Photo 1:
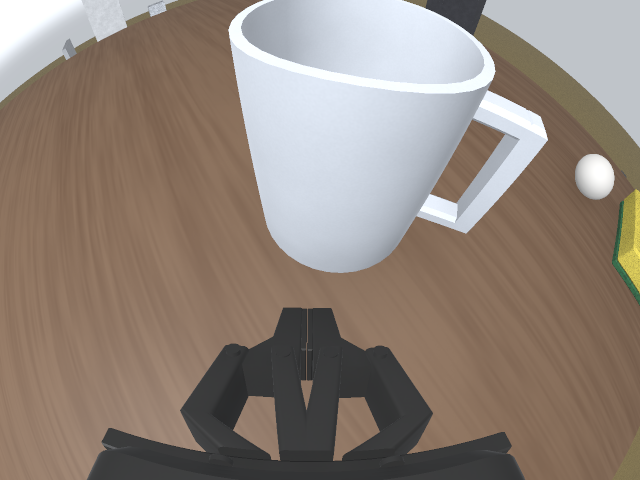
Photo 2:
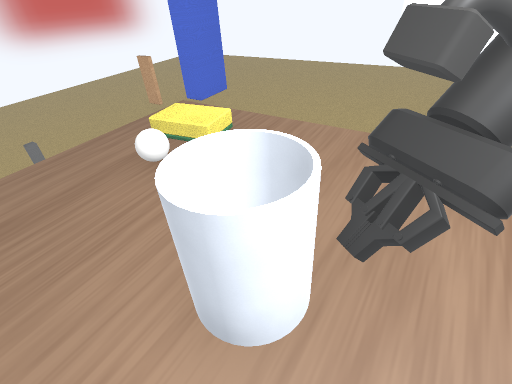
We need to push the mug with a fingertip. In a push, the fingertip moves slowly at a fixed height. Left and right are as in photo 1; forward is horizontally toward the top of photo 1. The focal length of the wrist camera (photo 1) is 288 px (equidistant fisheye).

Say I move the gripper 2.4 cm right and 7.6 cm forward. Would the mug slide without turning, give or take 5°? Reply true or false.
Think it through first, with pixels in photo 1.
The push goes from (307, 323) to (357, 171).
In photo 1, it goes mostly up.
The center of mass is at (360, 152). Projected to the push's height, it's at (352, 187).
The push's line passes through the center of mass.
Pushing up, through the center of mass, slides it with almost no turn.
Answer: true

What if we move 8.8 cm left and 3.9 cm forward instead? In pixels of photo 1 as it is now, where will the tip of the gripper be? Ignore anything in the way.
(134, 232)

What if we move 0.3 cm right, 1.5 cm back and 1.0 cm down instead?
(313, 363)

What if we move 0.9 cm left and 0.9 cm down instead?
(285, 326)

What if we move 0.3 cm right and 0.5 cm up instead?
(314, 321)
